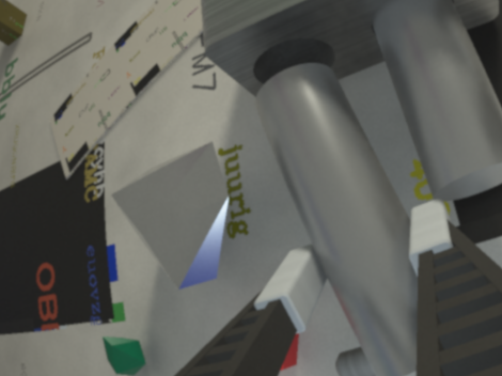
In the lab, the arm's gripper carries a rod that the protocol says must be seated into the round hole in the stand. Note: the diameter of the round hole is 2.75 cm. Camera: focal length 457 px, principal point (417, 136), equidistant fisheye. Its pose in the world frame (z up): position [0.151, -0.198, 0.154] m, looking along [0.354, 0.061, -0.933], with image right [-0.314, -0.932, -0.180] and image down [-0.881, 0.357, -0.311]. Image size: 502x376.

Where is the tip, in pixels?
(295, 92)
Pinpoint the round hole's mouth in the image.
(294, 64)
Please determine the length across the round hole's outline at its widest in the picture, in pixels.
83 px
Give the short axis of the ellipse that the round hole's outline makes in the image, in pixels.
46 px
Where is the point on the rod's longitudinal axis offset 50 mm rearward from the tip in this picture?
(364, 240)
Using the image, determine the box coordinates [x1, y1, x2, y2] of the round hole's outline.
[253, 38, 334, 87]
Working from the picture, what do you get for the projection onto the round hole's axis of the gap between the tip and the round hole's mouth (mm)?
12.7 mm
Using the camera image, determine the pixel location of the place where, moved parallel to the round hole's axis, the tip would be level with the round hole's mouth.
(288, 58)
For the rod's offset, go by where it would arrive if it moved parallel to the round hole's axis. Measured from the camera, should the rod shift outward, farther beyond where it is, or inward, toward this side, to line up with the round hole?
Outward
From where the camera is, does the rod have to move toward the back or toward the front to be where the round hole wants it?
back
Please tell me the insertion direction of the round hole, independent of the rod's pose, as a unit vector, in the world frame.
[1.00, 0.00, 0.00]
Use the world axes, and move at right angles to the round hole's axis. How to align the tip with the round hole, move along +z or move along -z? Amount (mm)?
-z, 4.3 mm
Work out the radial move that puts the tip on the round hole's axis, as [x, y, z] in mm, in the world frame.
[0.0, -0.2, -4.3]
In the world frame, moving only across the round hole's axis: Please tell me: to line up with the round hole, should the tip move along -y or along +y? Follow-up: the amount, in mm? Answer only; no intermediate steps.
-y, 0.2 mm
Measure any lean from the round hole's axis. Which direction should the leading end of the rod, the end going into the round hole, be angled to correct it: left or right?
right
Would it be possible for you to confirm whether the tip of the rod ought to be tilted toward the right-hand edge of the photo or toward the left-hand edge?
It ought to be tilted toward the right-hand edge.
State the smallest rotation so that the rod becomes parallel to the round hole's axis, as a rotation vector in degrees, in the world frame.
[0, 0, -9]
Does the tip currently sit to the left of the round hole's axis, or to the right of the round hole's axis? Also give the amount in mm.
left, 1.5 mm
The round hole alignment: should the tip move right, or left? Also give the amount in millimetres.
right, 1.5 mm
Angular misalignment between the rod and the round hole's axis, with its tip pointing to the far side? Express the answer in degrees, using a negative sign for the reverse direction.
3
